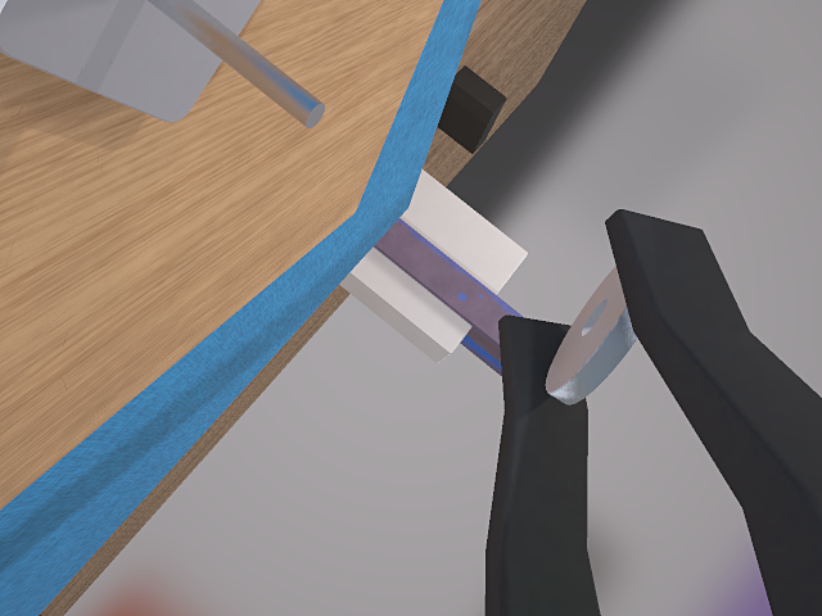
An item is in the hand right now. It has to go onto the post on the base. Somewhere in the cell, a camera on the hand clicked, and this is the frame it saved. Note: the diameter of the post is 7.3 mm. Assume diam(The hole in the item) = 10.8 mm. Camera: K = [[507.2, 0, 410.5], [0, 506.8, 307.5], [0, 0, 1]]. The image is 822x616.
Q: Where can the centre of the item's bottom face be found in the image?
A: [594, 317]

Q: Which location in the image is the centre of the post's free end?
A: [315, 116]

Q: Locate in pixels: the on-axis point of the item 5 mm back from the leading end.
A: [611, 328]

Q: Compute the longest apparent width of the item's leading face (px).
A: 182 px

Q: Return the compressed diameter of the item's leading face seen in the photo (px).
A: 35 px

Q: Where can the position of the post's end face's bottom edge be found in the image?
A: [307, 128]

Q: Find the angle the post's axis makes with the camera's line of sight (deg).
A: 67°

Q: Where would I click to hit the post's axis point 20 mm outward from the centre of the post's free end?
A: [377, 165]

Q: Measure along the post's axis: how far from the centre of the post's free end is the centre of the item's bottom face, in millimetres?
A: 85.5 mm

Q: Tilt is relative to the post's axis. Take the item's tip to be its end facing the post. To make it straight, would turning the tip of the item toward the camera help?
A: Yes

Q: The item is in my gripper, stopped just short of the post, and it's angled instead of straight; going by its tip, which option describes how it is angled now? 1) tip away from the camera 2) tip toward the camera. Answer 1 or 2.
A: 1

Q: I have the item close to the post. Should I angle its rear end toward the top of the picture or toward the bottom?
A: Bottom

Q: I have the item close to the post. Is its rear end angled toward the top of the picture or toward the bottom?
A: Top

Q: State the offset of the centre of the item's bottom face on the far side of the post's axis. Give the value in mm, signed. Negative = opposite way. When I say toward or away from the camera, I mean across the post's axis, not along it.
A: +3.6
